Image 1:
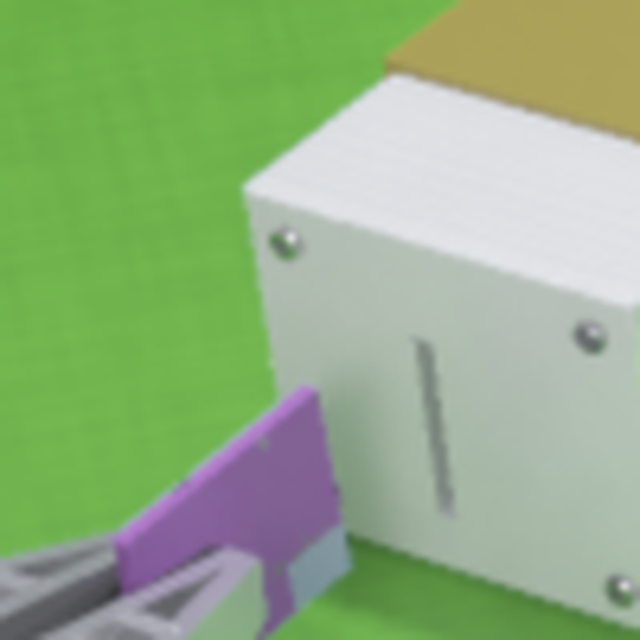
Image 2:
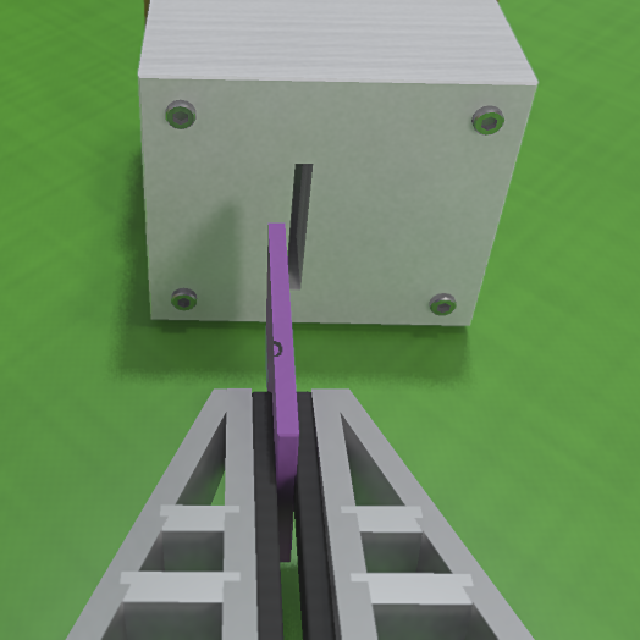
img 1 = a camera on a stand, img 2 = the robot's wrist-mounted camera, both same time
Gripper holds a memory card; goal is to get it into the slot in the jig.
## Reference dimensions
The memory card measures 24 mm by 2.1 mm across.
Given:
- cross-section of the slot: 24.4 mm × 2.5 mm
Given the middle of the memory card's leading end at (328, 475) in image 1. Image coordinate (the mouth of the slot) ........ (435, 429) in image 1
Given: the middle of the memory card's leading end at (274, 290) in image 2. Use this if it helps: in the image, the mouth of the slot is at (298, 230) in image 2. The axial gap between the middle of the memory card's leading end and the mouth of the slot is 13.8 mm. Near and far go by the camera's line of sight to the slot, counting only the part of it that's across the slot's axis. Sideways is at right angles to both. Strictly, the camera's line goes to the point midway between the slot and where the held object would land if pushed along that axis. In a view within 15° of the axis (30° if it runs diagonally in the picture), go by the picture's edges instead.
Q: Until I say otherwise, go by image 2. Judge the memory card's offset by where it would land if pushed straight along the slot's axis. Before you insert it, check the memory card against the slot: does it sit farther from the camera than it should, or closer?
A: Closer
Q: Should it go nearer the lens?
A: No
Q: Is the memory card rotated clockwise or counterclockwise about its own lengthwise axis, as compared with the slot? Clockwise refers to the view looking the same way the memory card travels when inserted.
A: Counterclockwise
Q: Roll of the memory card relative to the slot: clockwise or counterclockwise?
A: Counterclockwise
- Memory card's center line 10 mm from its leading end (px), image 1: (270, 523)
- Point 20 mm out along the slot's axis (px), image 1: (323, 523)
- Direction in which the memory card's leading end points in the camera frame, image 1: [0.44, -0.49, 0.75]
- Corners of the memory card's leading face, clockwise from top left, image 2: (268, 222), (285, 221), (280, 350), (265, 350)
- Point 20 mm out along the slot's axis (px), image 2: (306, 331)
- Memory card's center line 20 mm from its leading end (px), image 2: (280, 411)
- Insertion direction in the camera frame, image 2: [0.02, -0.63, 0.78]
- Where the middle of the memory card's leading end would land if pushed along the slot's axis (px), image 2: (271, 223)
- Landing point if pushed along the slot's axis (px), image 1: (405, 411)
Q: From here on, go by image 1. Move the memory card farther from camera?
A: No
